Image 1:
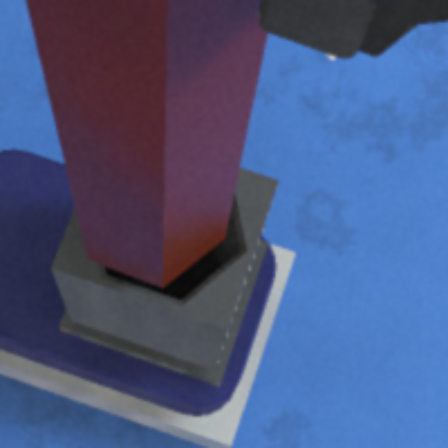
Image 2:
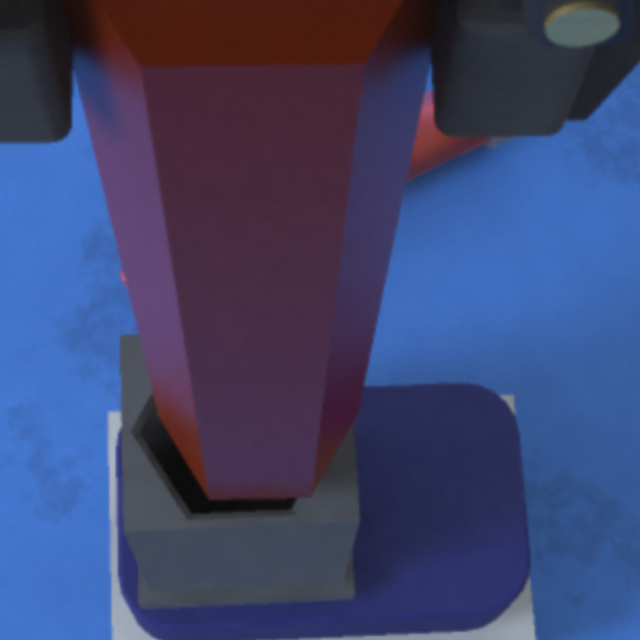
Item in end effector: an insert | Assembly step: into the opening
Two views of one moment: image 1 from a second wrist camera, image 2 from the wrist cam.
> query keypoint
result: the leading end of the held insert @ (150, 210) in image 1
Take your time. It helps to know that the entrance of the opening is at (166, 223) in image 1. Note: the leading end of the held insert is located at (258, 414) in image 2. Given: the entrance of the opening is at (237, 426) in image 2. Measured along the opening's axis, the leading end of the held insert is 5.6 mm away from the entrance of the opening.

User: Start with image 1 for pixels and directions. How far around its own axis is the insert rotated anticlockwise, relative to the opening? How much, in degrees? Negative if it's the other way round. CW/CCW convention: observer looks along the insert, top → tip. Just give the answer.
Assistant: -2
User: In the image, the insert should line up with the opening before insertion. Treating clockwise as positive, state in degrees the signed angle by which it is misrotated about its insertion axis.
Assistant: +2°
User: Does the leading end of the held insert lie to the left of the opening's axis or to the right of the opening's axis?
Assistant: left
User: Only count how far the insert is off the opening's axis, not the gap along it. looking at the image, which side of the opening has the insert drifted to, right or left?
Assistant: left
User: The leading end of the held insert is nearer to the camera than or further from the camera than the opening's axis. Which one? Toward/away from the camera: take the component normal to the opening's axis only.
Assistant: further
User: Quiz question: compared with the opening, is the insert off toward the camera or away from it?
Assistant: Away from it
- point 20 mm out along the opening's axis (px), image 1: (167, 192)
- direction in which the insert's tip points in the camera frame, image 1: [-0.02, 0.26, 0.97]
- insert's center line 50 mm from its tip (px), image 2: (256, 286)
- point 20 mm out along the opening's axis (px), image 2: (235, 385)
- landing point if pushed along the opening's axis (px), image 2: (258, 424)
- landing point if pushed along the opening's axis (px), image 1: (150, 219)
